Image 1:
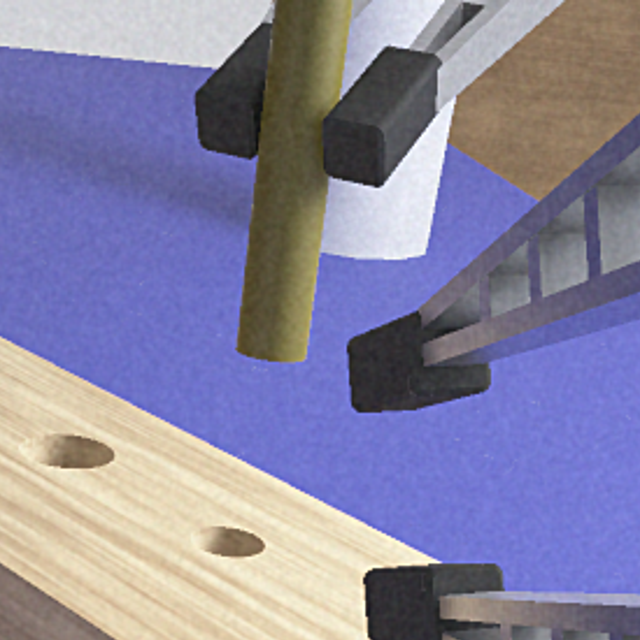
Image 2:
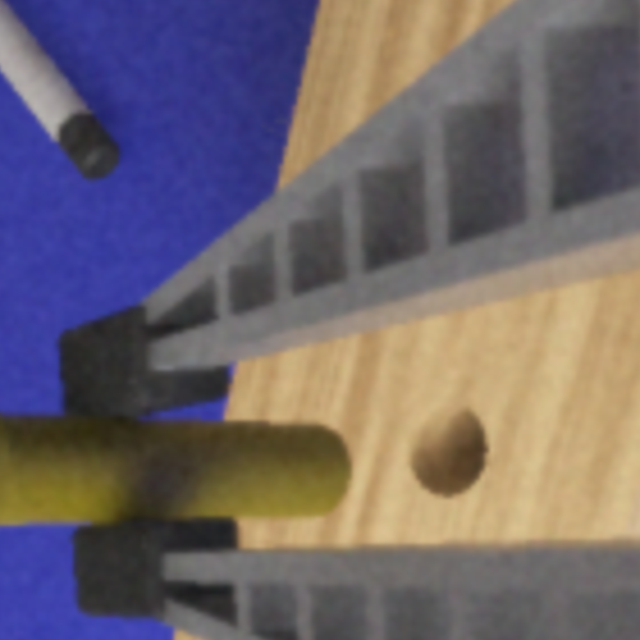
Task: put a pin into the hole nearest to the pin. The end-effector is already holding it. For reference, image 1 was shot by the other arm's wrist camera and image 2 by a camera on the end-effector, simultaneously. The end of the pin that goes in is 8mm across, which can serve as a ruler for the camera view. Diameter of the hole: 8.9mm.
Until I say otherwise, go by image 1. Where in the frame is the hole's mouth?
(227, 541)
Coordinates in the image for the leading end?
(270, 353)
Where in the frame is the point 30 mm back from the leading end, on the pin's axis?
(305, 71)
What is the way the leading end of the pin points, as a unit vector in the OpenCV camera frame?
[-0.12, 0.91, 0.39]
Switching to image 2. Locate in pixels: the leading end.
(312, 470)
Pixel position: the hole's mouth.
(447, 449)
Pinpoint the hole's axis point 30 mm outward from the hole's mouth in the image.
(232, 461)
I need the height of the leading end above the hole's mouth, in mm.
22.7 mm
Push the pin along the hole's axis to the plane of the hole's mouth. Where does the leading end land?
(470, 461)
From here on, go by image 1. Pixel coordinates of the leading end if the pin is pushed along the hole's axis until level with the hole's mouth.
(246, 538)
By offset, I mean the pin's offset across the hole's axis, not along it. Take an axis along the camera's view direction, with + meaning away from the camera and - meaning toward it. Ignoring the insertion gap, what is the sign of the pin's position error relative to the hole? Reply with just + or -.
+
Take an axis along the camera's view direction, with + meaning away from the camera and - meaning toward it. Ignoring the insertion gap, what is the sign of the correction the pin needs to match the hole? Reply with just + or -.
-
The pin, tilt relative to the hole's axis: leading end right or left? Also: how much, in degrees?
Right, 1°
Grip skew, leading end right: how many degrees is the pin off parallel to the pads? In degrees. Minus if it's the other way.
2
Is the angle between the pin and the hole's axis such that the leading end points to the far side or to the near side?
Near side
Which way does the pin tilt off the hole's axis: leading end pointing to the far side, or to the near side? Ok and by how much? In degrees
Near side, 4°
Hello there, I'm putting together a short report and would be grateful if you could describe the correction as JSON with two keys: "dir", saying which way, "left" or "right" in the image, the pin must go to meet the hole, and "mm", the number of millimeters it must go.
{"dir": "left", "mm": 2.1}
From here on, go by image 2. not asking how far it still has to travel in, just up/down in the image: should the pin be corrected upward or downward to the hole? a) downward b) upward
b
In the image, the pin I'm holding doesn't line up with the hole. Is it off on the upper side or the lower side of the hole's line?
lower
